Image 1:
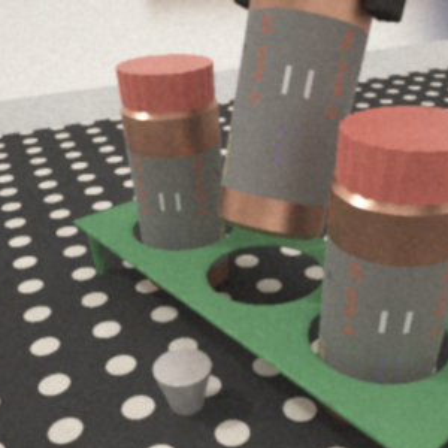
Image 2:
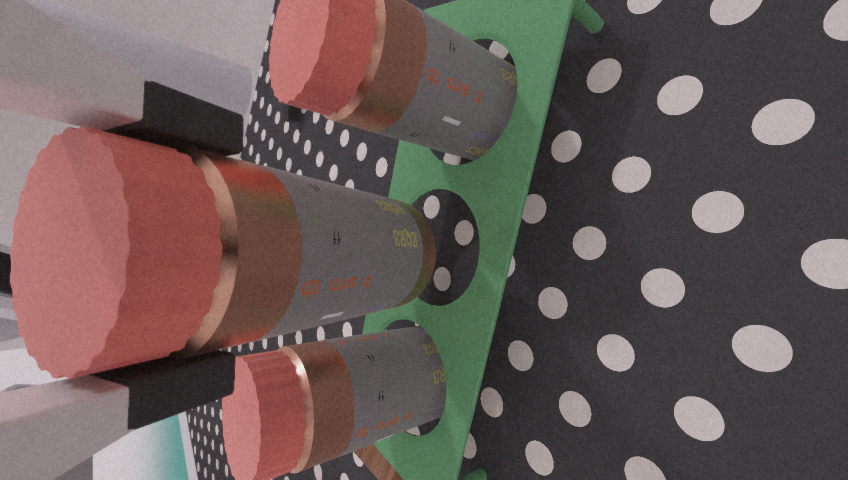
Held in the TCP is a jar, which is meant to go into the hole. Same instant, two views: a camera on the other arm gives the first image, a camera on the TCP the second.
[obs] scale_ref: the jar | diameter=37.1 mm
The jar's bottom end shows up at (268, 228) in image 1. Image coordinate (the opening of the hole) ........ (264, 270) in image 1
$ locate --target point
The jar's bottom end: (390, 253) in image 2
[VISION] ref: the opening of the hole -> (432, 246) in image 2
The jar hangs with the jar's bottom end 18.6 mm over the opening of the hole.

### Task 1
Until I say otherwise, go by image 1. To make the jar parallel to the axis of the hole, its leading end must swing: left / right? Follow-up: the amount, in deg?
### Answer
12° right
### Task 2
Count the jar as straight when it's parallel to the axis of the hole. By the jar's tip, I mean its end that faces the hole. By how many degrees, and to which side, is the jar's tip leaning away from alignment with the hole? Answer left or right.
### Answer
12 degrees, left
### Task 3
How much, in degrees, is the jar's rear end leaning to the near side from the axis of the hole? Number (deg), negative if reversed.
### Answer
-18
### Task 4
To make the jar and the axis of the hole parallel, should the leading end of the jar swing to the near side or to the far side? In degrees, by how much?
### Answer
18° to the far side
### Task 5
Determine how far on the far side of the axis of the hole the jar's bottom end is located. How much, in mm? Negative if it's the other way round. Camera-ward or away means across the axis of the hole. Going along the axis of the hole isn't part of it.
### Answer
-3.0
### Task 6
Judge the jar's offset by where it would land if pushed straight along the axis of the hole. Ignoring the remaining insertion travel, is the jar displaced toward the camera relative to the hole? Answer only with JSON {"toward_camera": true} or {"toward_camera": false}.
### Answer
{"toward_camera": true}
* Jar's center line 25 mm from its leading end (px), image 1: (283, 152)
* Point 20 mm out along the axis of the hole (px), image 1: (264, 220)
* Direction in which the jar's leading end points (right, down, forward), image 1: [-0.18, 0.90, 0.39]
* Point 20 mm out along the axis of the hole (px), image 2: (390, 245)
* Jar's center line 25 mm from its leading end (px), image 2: (345, 252)
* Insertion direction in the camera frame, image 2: [0.74, 0.05, 0.67]
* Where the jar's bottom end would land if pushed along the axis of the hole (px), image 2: (429, 254)
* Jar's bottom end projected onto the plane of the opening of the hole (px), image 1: (268, 274)
